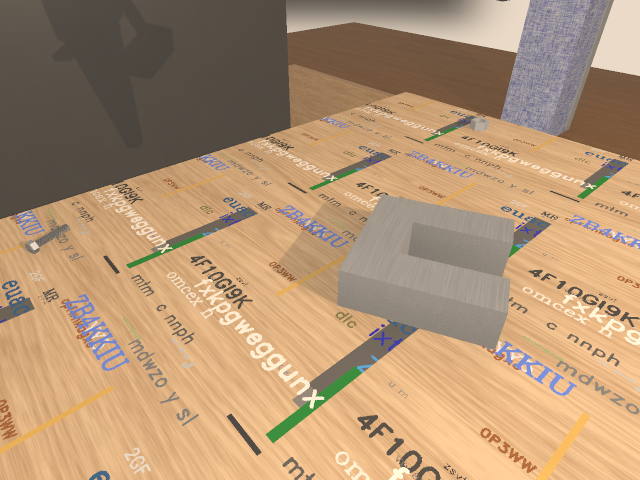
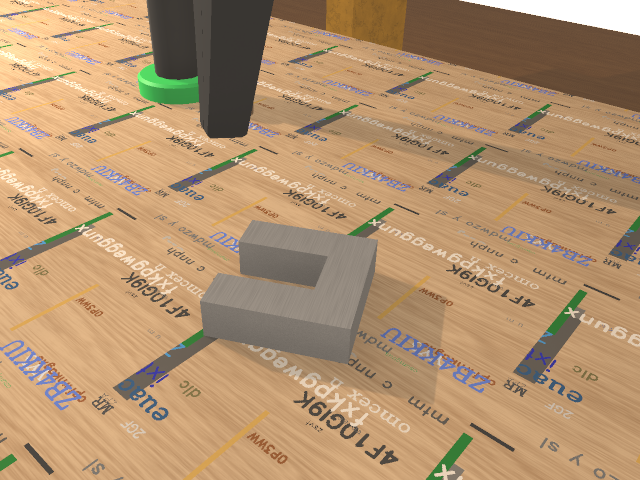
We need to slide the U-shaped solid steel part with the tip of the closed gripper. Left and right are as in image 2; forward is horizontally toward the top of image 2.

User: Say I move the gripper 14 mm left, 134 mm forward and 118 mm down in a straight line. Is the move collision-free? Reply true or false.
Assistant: true
